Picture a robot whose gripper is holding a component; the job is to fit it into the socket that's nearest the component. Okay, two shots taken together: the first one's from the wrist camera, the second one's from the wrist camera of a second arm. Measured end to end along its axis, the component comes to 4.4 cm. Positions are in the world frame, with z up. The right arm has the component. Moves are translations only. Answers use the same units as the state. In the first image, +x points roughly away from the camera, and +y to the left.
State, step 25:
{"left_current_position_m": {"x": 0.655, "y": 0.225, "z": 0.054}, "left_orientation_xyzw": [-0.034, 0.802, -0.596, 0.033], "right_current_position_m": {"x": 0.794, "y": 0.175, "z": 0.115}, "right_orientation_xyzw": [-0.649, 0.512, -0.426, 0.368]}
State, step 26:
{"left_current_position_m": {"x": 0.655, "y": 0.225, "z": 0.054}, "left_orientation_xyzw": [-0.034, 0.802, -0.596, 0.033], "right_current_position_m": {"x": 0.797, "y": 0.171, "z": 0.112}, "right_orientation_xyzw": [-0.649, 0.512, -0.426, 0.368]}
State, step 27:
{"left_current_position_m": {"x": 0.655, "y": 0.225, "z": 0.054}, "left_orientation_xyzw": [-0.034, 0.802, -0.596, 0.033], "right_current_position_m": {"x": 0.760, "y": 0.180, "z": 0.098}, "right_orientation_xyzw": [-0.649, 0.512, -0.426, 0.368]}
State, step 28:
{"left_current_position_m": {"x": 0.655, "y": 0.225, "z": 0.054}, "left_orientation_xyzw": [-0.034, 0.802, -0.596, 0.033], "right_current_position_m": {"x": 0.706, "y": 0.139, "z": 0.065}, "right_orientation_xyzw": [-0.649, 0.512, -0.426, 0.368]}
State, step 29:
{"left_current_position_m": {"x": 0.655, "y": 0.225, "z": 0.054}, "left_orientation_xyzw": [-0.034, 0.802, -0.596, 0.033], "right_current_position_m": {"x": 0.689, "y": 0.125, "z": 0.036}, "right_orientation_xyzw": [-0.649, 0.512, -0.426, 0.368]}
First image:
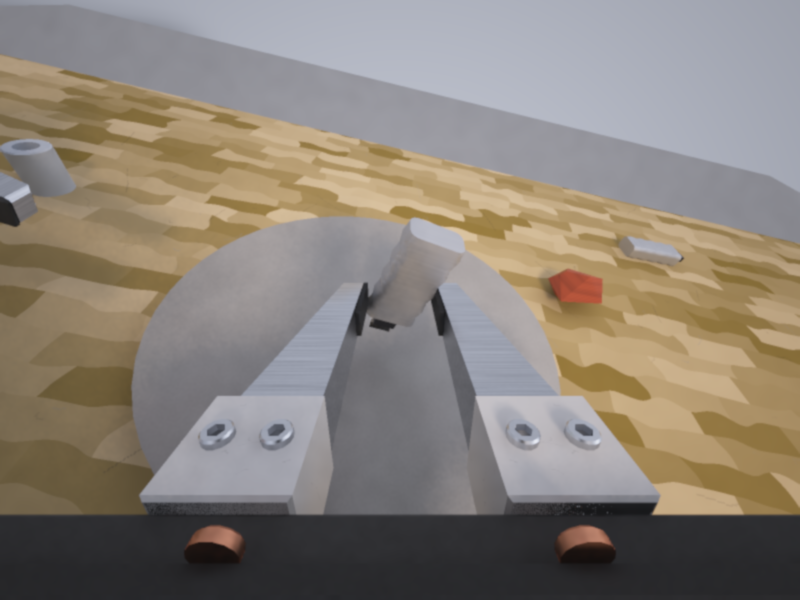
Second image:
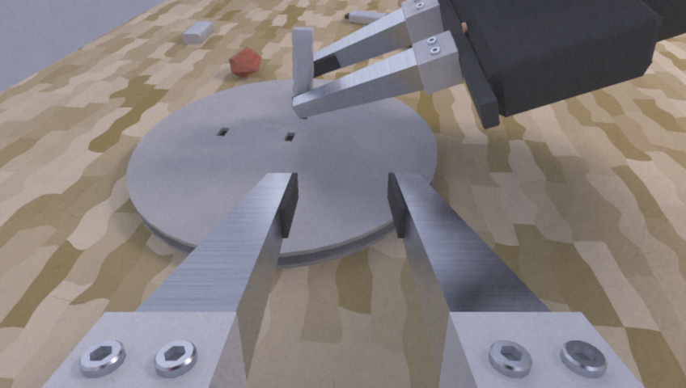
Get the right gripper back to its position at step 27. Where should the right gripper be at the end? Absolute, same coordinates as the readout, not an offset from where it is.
{"x": 0.760, "y": 0.180, "z": 0.098}
